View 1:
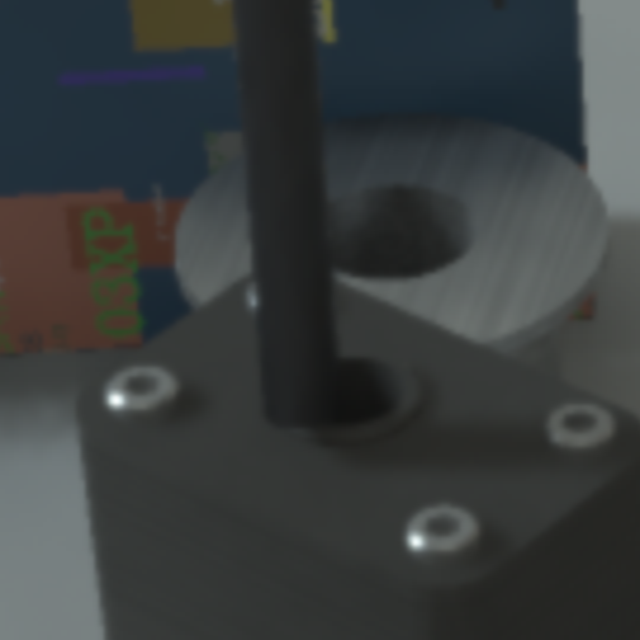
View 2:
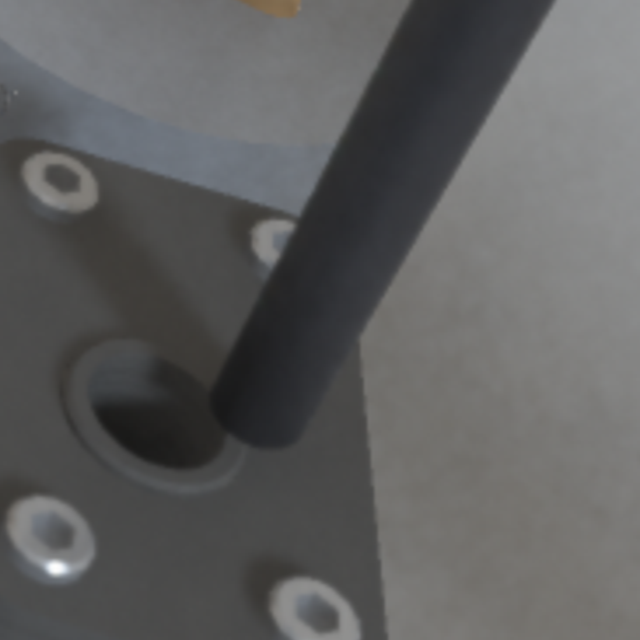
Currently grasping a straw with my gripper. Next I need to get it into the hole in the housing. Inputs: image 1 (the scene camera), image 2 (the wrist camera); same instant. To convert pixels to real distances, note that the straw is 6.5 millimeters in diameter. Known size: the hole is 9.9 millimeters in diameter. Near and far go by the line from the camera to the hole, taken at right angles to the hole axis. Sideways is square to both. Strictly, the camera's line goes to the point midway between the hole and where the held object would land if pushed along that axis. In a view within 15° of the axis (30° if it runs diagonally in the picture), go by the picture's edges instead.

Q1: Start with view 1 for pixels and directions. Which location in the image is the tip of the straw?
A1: (303, 411)

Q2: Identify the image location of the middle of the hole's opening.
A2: (346, 391)

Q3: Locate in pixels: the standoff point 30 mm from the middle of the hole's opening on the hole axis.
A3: (318, 92)

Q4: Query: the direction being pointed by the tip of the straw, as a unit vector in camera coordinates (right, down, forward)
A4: [-0.01, 0.86, 0.50]

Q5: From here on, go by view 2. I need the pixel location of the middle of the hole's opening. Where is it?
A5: (156, 410)

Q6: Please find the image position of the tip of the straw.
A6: (258, 408)

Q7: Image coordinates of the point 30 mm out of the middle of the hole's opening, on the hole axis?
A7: (349, 126)

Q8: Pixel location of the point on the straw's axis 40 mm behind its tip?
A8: (464, 32)

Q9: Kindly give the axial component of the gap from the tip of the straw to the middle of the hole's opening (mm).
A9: 2 mm

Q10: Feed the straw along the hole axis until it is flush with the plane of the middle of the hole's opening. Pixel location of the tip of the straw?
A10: (245, 426)

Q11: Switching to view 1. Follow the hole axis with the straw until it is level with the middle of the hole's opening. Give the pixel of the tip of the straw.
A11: (305, 431)

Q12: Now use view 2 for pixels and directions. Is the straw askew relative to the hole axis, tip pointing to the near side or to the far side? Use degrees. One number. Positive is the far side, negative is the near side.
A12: 8.2

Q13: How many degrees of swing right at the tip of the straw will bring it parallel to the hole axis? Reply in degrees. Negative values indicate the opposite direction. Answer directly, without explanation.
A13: -4.2

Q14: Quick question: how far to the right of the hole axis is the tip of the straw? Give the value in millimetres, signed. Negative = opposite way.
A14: 5

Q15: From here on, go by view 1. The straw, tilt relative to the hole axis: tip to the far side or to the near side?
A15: near side
